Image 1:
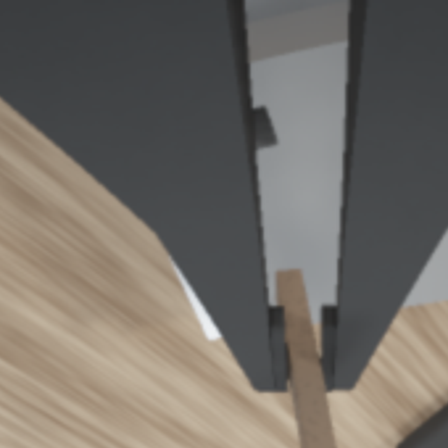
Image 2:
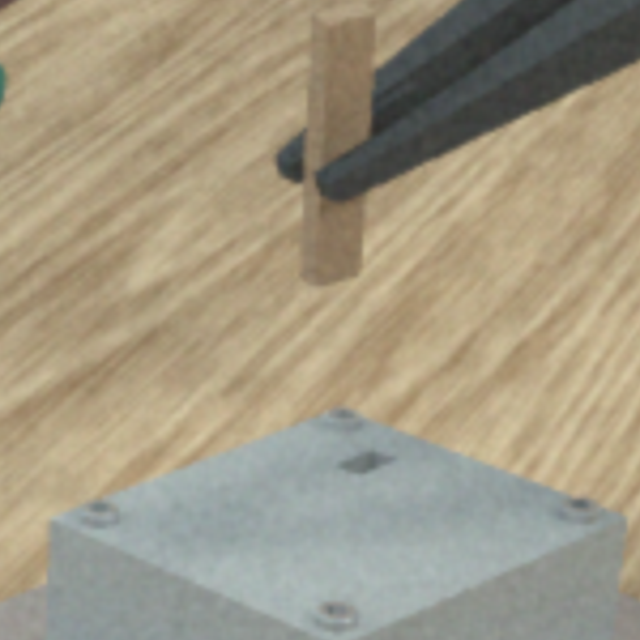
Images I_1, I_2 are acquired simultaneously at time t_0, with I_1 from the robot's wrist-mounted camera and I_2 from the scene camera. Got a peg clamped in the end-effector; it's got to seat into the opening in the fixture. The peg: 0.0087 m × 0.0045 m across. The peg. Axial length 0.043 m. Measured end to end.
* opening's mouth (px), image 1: (258, 128)
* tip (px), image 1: (288, 285)
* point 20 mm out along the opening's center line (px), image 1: (258, 179)
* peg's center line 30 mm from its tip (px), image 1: (312, 418)
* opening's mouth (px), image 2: (366, 462)
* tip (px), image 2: (330, 277)
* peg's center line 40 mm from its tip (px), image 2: (343, 31)
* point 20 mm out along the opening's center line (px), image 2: (375, 346)
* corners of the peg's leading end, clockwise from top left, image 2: (298, 278), (345, 264), (361, 276), (315, 290)
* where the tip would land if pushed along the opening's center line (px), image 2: (314, 487)
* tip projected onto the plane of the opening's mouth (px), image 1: (284, 182)
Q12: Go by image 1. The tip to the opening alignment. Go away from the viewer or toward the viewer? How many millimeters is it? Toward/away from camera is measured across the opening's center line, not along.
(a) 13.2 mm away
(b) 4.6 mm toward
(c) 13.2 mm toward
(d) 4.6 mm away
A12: c
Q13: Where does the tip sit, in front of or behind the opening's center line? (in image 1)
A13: behind
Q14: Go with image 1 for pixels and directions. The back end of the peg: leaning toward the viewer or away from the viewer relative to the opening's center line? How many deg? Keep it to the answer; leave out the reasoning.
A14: away, 6 deg
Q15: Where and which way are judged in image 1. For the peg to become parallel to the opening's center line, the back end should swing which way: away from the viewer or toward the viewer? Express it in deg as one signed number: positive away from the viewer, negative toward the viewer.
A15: -6
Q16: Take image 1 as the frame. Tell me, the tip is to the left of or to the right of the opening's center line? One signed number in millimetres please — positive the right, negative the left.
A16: 4.8
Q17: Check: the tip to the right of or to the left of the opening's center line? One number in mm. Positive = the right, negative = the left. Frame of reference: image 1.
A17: 4.8
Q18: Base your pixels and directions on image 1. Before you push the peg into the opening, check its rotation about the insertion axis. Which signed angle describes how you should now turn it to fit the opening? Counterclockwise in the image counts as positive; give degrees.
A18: +14°
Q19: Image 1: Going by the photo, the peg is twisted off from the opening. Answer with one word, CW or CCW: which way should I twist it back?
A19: CCW
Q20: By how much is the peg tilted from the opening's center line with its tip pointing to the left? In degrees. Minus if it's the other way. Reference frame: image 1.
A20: 6
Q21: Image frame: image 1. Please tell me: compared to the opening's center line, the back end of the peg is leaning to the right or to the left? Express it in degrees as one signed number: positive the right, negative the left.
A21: 6
